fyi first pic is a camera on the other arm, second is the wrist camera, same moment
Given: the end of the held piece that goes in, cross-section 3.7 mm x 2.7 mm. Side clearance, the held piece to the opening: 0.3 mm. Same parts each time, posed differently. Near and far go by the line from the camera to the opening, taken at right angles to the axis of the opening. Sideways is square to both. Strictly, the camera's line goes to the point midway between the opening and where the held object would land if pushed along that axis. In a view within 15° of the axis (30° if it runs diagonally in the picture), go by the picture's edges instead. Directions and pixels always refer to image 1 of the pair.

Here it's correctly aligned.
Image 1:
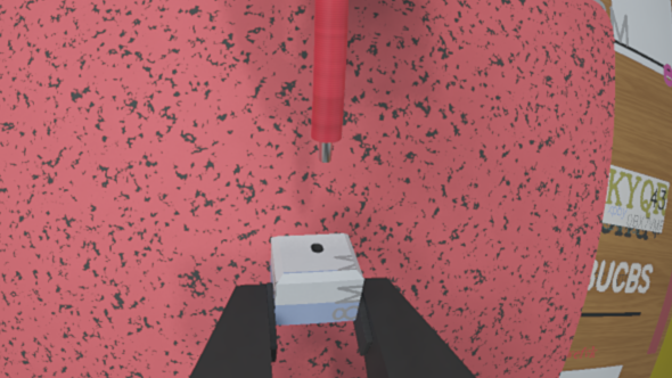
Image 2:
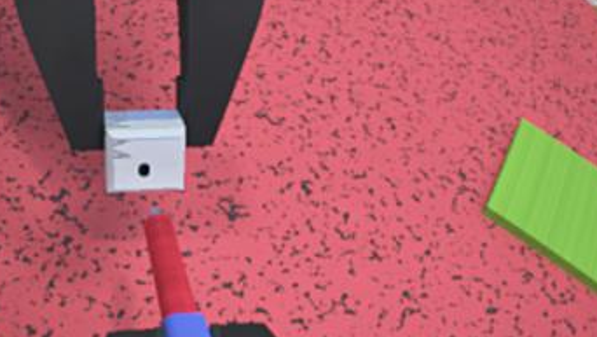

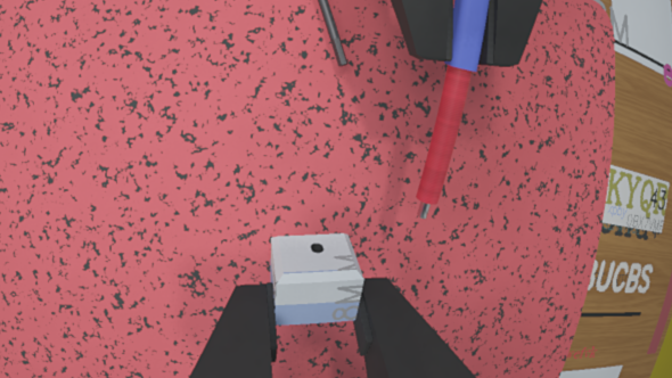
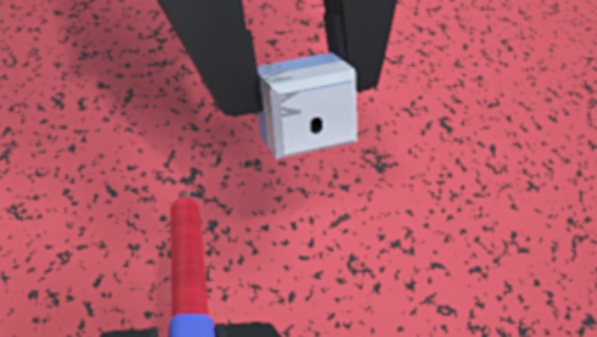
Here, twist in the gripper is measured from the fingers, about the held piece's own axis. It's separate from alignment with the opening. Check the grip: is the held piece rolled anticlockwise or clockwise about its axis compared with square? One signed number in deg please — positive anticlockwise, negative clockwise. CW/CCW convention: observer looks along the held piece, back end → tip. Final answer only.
0.3

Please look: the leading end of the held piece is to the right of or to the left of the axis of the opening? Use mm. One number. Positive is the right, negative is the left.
26.2

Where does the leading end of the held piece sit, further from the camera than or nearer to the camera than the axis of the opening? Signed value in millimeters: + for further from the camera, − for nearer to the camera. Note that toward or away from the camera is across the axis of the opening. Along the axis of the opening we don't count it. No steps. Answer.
21.9
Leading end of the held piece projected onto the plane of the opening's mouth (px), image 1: [421, 217]

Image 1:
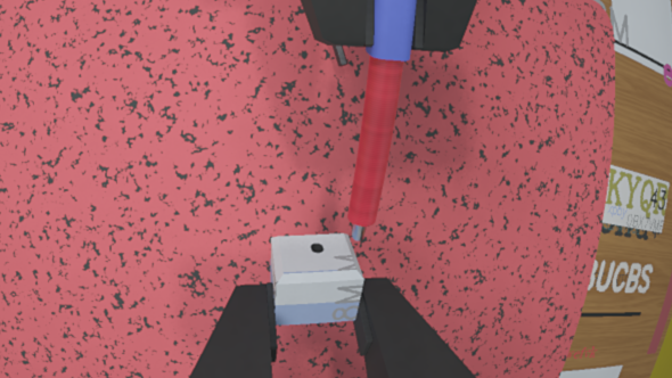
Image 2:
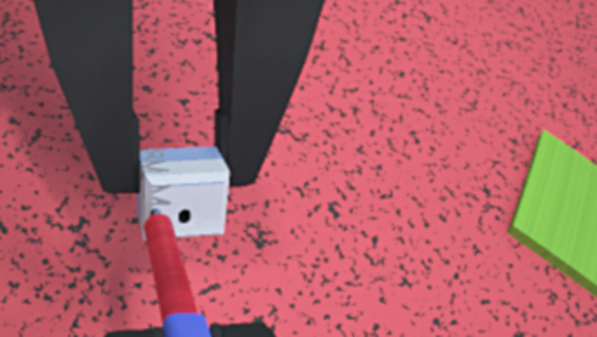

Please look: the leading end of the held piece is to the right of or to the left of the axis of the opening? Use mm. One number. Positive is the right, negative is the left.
9.4

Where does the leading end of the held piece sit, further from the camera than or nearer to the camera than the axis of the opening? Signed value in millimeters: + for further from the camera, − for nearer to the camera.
-2.6
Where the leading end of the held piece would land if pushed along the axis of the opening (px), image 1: [354, 258]

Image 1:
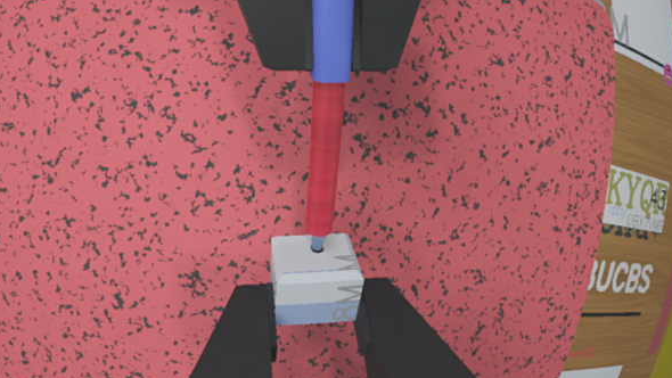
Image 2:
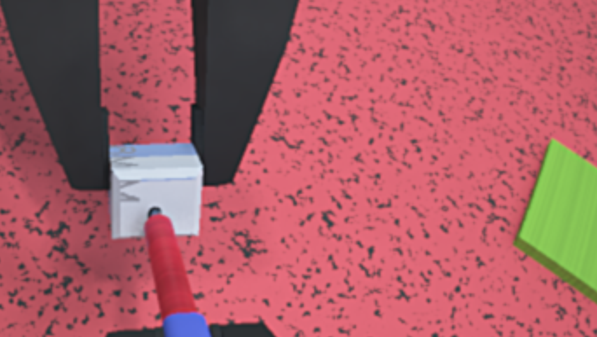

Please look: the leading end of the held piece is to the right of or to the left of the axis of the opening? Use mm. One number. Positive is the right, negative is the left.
-0.1

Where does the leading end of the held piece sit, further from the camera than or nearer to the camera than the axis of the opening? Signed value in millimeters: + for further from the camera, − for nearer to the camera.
0.1
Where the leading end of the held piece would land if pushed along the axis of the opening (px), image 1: [316, 247]
